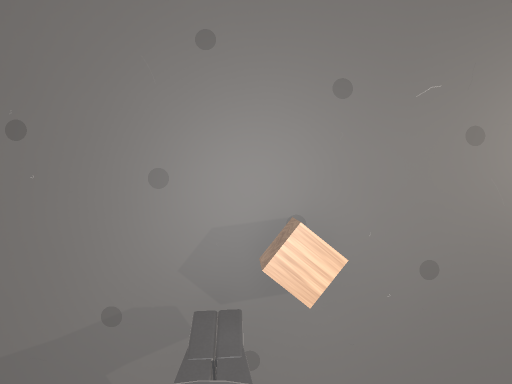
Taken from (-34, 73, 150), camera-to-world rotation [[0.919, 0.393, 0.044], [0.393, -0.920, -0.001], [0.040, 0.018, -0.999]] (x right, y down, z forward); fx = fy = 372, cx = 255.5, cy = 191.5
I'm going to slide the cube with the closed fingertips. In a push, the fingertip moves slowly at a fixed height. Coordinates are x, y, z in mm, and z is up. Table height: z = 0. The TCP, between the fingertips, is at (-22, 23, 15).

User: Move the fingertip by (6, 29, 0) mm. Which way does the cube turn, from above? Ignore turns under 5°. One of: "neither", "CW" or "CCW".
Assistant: CW

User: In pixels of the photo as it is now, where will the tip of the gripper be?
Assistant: (267, 257)

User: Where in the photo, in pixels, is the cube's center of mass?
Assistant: (300, 259)

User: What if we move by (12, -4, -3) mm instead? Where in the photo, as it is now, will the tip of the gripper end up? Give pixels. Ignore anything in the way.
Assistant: (245, 343)
